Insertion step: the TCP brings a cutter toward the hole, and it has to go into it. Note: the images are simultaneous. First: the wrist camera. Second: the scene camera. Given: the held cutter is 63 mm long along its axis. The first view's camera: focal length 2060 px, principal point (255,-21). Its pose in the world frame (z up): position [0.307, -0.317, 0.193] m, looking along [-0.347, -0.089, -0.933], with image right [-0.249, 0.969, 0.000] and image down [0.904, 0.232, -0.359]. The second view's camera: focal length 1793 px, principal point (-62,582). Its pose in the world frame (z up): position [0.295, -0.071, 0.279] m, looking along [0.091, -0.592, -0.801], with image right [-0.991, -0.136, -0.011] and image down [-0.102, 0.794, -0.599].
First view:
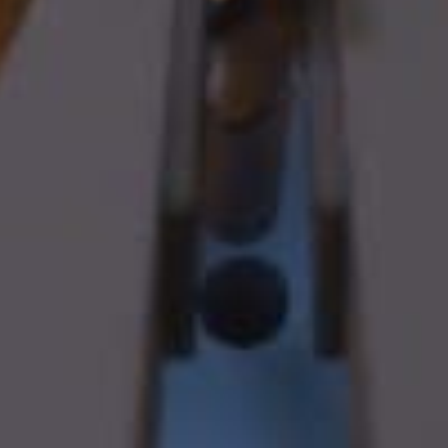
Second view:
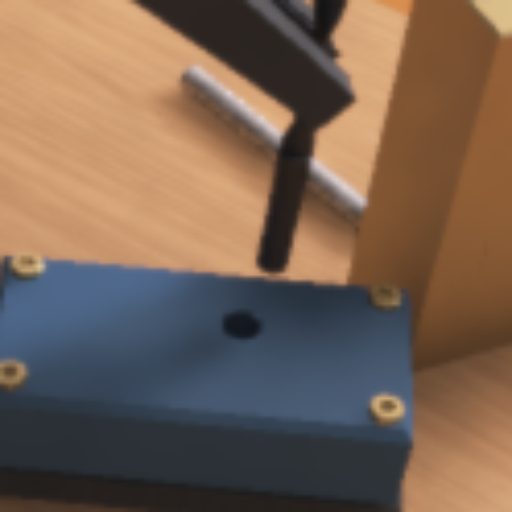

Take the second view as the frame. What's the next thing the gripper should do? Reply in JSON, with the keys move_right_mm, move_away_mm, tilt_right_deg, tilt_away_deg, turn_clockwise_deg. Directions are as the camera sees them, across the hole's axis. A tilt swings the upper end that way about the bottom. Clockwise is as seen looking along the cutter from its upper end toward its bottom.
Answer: {"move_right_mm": -3.5, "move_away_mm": -1.6, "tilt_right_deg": -1, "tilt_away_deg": 1, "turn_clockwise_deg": 0}
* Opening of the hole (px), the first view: (243,302)
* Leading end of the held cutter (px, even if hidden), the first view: (238,209)
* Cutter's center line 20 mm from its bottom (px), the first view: (243,128)
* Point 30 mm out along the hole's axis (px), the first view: (241,208)
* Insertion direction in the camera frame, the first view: [0.00, 0.36, 0.93]
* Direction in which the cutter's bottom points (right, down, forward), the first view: [-0.03, 0.37, 0.93]
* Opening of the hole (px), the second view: (241,324)
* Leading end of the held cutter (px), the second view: (271,265)
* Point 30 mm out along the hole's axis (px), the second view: (262,207)
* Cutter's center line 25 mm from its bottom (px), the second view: (293,163)
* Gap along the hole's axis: 15 mm
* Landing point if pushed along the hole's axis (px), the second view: (260,321)
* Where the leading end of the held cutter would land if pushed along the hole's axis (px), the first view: (239,255)
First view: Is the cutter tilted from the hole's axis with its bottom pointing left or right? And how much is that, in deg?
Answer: 1° left
